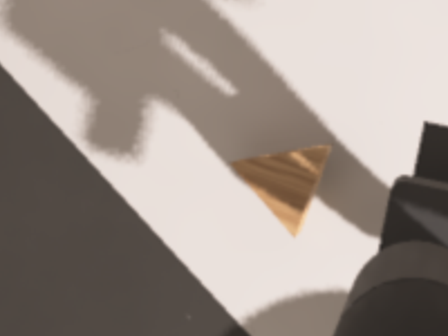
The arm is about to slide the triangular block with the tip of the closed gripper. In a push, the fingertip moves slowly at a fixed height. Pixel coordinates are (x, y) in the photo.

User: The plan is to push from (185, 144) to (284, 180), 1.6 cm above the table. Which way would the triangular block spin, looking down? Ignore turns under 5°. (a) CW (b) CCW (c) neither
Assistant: c
